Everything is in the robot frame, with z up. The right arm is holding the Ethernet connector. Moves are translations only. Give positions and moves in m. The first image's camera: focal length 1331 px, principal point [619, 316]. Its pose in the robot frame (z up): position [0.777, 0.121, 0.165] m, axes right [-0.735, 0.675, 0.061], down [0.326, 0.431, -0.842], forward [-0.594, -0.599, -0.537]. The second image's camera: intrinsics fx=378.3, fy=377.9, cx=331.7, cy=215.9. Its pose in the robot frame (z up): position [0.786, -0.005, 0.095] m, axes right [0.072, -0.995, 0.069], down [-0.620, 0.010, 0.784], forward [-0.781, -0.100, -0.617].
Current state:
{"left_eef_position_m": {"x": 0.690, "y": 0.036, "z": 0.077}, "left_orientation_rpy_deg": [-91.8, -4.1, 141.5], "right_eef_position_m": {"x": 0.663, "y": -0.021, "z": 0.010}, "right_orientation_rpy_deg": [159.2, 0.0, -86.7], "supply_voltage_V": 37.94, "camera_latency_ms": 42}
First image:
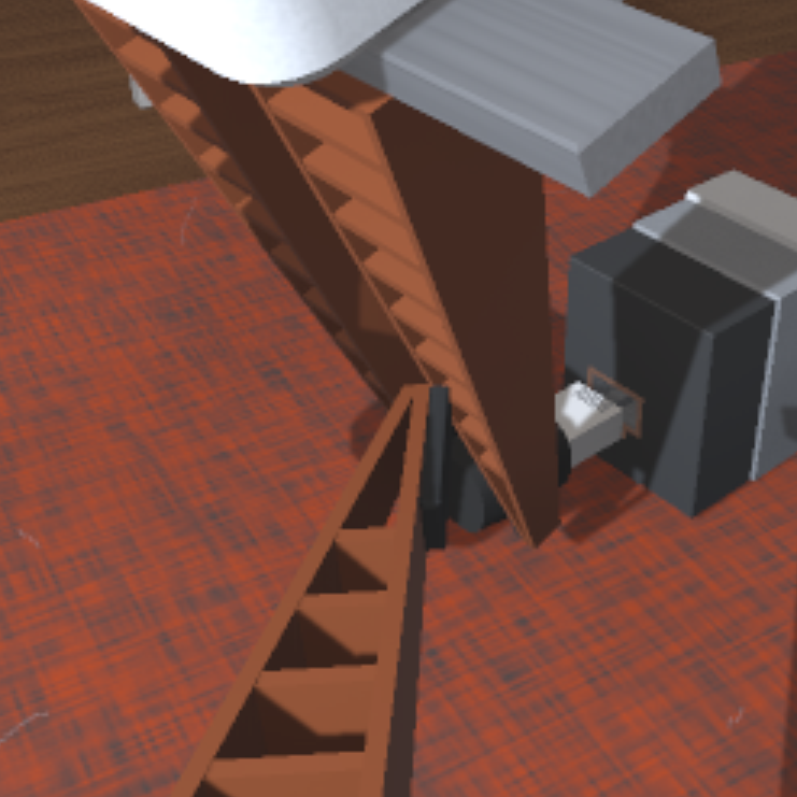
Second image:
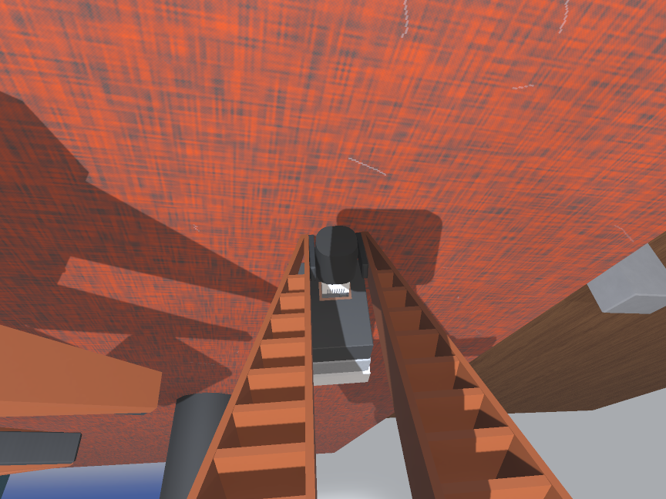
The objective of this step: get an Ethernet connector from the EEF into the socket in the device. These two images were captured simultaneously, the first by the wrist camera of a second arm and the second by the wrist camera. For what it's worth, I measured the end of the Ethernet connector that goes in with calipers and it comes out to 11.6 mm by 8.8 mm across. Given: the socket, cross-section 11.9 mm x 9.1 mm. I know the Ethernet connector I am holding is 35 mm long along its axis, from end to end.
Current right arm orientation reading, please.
[159.2, 0.0, -86.7]
